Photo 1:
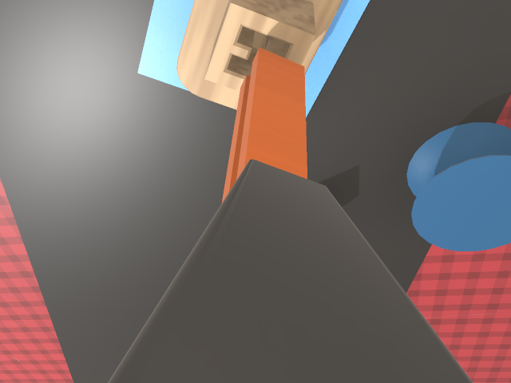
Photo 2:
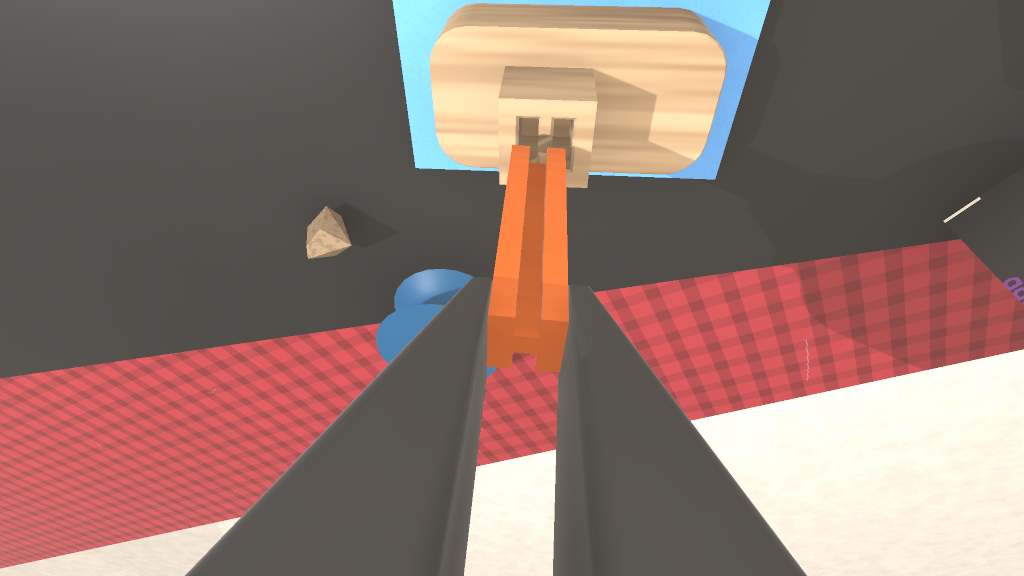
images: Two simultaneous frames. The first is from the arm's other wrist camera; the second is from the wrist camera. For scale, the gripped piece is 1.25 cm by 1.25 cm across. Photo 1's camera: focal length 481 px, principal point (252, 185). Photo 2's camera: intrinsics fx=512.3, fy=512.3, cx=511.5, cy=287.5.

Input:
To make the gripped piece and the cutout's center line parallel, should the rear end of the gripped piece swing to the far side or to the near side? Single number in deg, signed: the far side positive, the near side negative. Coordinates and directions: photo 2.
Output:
0

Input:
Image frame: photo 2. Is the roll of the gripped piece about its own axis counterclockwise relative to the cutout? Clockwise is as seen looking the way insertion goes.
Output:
no

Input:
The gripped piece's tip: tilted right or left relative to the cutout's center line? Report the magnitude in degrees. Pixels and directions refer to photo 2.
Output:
0°

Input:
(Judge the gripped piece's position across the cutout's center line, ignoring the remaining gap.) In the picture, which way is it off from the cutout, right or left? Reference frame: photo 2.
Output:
left

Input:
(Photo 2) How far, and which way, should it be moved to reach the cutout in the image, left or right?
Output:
2 mm right

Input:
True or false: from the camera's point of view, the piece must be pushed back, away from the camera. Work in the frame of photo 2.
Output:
False

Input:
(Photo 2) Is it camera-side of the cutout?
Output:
No.

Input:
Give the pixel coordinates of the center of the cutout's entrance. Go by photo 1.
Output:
(257, 58)

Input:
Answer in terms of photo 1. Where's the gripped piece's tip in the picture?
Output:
(271, 77)

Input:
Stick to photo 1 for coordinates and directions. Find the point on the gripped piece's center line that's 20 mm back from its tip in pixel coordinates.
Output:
(268, 121)

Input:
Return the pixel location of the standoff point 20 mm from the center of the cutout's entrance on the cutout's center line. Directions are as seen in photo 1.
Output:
(252, 100)

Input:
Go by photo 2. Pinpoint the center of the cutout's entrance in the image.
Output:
(545, 145)

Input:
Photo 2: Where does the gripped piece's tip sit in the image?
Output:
(536, 170)

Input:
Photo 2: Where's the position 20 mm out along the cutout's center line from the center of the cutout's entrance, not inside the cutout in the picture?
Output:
(543, 189)

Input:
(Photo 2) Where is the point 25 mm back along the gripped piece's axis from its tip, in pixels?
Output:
(532, 231)

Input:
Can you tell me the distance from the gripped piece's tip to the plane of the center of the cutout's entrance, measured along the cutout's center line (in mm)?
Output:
4 mm

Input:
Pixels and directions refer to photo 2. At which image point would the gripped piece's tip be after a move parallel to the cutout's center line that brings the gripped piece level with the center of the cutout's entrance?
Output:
(537, 163)

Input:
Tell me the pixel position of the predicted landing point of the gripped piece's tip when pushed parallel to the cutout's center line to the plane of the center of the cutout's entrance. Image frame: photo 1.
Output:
(272, 70)

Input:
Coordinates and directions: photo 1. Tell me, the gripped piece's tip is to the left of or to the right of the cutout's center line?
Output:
right

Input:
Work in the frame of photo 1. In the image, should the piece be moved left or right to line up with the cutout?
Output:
Left
